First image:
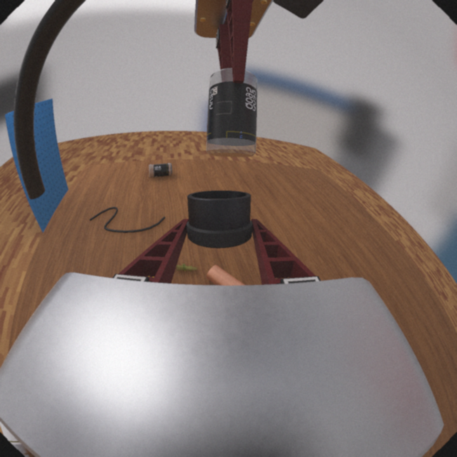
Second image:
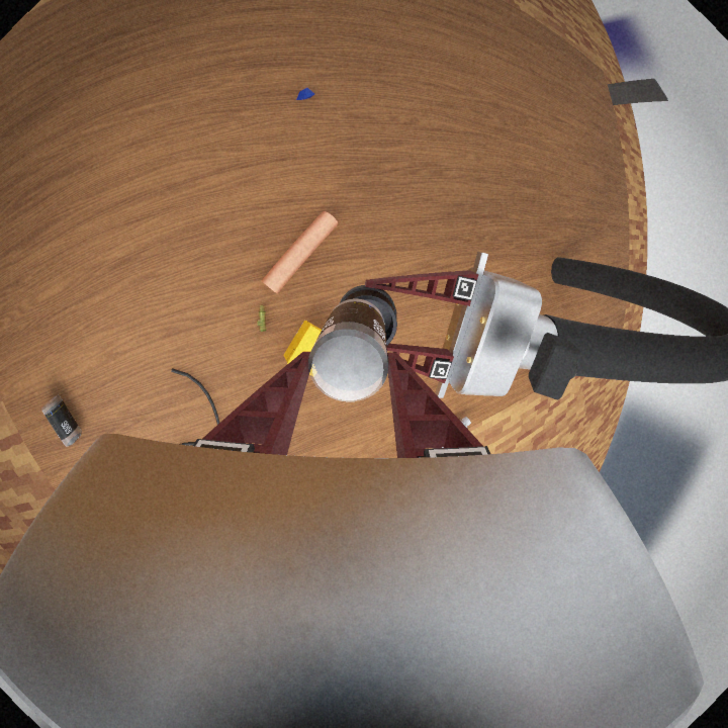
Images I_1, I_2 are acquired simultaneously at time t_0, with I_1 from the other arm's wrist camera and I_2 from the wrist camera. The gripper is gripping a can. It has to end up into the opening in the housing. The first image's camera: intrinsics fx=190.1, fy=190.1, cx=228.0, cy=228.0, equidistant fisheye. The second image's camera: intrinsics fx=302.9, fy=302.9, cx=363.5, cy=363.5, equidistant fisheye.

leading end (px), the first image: (230, 155)
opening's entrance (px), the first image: (219, 194)
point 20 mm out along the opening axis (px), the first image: (218, 163)
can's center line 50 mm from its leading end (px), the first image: (233, 88)
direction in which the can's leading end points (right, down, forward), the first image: [-0.03, 0.96, 0.29]
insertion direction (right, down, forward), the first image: [0.00, 0.95, 0.32]
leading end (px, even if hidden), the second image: (356, 325)
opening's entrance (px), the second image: (366, 325)
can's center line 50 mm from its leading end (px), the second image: (349, 360)
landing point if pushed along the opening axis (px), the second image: (357, 312)
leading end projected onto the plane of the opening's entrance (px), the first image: (230, 192)

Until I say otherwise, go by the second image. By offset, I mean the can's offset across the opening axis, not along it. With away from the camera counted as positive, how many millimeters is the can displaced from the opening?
-8.7 mm

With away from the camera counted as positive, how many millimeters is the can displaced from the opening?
-8.7 mm

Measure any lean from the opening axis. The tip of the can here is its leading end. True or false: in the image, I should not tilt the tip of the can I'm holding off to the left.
False

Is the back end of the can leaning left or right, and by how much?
Left, 2°

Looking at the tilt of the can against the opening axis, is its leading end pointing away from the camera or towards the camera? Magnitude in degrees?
away, 2°
